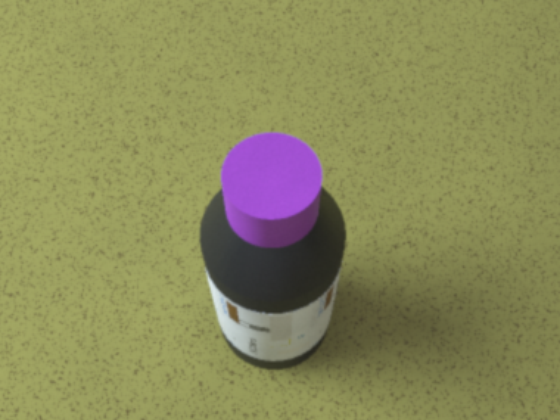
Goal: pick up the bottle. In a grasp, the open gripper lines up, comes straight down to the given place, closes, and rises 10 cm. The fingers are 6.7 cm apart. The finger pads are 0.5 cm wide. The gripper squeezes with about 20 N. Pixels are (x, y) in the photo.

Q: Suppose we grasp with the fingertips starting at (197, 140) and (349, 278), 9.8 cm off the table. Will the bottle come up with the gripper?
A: Yes
